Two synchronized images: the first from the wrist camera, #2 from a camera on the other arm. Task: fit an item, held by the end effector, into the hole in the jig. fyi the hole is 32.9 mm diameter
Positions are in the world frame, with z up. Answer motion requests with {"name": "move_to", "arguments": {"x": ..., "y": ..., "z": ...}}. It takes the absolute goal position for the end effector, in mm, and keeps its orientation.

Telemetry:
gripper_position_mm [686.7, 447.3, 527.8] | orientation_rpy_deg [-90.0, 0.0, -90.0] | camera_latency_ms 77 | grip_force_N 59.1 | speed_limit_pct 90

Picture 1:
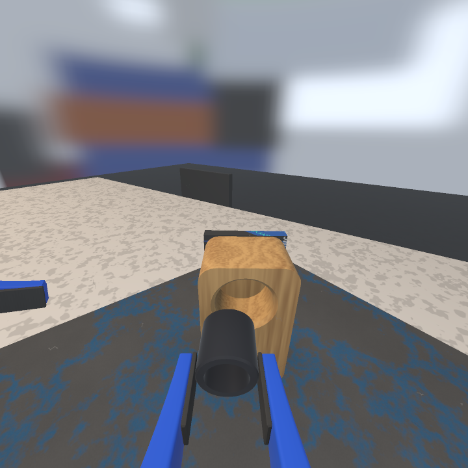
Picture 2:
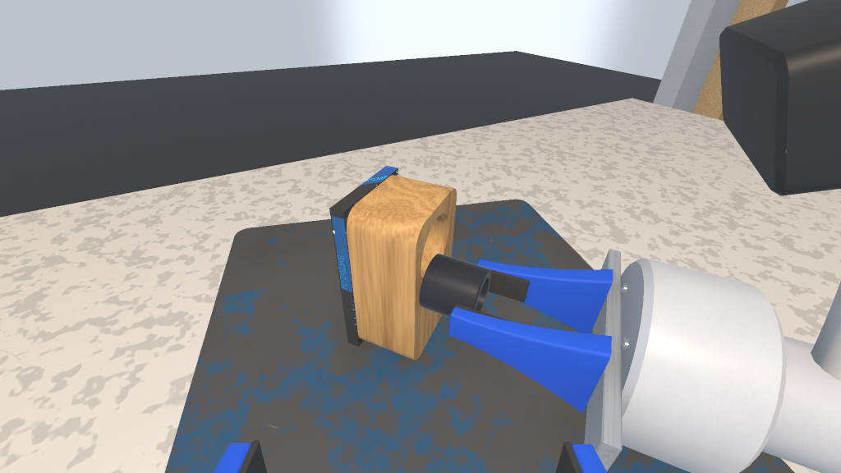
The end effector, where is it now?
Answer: [686.7, 447.3, 527.8]
